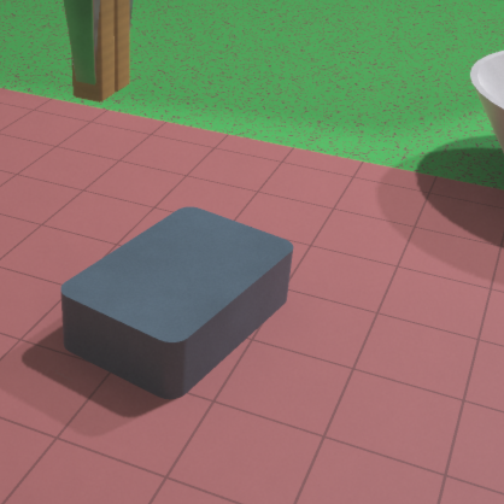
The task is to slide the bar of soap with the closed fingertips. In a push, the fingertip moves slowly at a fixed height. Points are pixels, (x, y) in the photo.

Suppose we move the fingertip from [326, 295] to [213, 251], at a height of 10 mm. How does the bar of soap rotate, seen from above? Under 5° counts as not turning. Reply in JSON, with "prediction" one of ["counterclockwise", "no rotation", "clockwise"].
{"prediction": "counterclockwise"}
